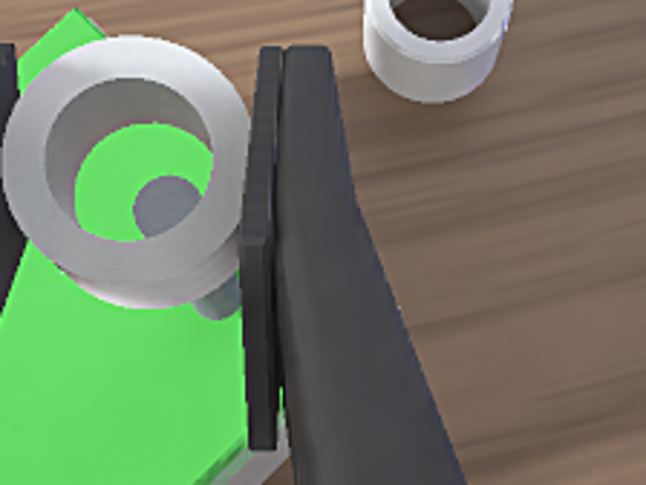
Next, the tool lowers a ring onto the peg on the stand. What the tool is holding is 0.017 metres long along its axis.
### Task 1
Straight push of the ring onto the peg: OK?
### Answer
Yes. It's lined up and straight, so slide it straight on.
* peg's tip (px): (168, 209)
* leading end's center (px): (149, 195)
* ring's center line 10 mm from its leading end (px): (136, 174)
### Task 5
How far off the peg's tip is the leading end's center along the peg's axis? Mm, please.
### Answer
Can't tell exactly from nearly end-on: about 0 to 17 mm. A look from the side would settle it.
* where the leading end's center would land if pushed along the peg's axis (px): (162, 218)
